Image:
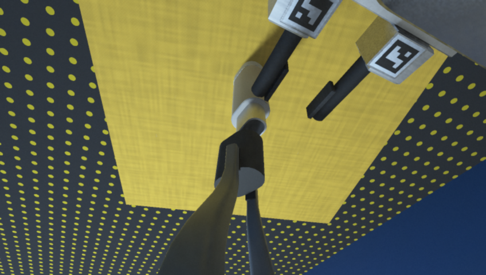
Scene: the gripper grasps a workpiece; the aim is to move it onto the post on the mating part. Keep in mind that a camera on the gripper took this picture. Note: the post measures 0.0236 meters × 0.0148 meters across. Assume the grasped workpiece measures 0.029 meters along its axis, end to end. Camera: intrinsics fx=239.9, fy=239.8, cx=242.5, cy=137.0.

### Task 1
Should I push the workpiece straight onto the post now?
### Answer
No. Tilt the workpiece's tail end 3 degrees towards the camera, pivoting on its leading end. Roll it 13 degrees counterclockwise, as seen from its tail end. Shift the workpiece 6.8 mm right and 1.2 mm towards the camera. Then guide it straight on.

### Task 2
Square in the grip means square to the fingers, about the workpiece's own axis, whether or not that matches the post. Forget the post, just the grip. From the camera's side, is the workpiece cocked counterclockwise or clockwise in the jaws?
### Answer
counterclockwise

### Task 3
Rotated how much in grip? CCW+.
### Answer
+22°
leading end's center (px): [240, 145]
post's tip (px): [251, 131]
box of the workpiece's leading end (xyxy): [219, 129, 262, 159]
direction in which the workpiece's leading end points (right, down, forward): [0.03, -0.67, 0.74]
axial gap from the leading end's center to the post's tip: 12.3 mm
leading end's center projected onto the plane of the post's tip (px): [240, 133]
